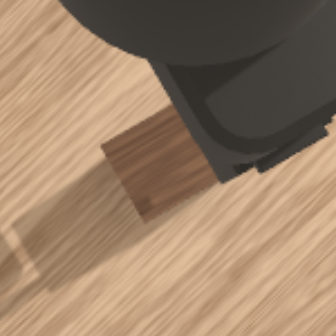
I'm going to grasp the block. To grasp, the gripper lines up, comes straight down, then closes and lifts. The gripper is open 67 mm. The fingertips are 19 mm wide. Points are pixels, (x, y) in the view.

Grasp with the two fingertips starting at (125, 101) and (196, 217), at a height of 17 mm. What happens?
It's held firmly, and lifts cleanly.
